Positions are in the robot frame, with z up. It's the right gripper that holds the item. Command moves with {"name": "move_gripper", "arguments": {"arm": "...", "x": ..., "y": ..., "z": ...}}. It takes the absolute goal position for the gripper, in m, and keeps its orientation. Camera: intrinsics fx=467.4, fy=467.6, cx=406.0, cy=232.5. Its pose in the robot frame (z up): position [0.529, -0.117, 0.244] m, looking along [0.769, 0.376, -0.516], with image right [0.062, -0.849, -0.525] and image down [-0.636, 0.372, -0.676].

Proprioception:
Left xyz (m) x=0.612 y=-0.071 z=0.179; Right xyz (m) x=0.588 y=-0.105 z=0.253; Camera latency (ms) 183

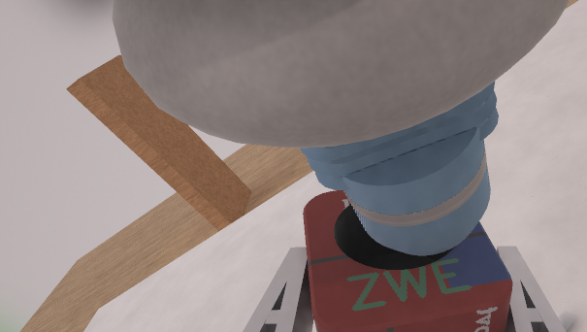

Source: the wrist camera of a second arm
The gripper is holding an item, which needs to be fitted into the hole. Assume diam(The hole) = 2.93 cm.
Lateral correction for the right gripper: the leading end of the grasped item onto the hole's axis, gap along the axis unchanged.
{"name": "move_gripper", "arguments": {"arm": "right", "x": 0.593, "y": -0.099, "z": 0.257}}

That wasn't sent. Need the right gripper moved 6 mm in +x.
{"name": "move_gripper", "arguments": {"arm": "right", "x": 0.594, "y": -0.105, "z": 0.253}}

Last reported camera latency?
183 ms
